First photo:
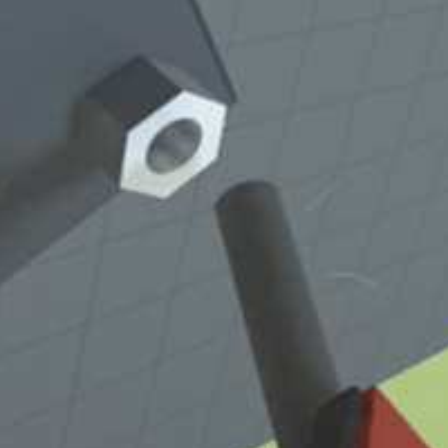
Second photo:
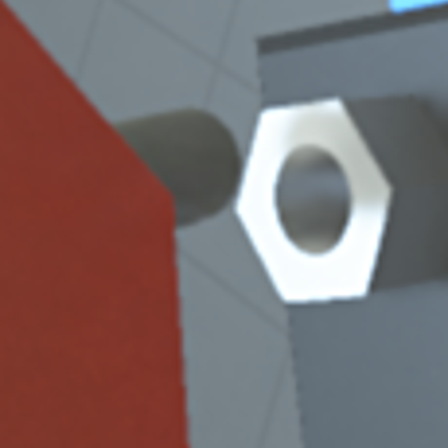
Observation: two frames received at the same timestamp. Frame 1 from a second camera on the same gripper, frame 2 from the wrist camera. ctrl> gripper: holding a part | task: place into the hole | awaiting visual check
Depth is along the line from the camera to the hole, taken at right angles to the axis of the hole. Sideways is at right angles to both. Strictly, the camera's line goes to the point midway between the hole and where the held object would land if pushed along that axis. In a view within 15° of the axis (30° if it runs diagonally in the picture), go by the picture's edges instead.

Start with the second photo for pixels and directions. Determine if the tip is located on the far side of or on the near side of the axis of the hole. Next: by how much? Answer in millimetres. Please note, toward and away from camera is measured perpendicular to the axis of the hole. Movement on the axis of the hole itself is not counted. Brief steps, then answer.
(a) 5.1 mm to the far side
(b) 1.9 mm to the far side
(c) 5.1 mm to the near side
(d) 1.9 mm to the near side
The second photo: tip at (190, 164), hole at (311, 200)
The first photo: tip at (248, 203), hole at (174, 146)
Let g be the gap along the axis, d the offset away from the second photo's camera, and s the offset downward in the second photo
s ≈ -3.9 mm
In the second photo it looks 9.6 mm out along the axis: 0.66 g + 0.75 d + 0.01 s = 9.6
In the first photo it looks -0.9 mm across the axis (down is positive): -0.97 d - 0.24 s = -0.9
Solving: g = 12.5 mm, d = 1.9 mm
Answer: b
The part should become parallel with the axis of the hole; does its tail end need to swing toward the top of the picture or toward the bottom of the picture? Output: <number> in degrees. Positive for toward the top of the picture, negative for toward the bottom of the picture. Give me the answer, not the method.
3
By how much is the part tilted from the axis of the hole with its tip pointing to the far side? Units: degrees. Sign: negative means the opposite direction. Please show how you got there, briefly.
If it were straight, the part would be seen about 44° from end-on
It's seen about 20° from end-on
Its tail end leans 44 - 20 = 24° to the near side, so its tip points to the far side
Answer: 24
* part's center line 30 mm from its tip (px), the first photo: (303, 392)
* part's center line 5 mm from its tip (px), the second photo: (169, 170)
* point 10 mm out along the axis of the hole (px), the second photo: (232, 210)
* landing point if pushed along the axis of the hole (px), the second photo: (290, 154)
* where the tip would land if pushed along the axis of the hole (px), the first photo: (193, 154)
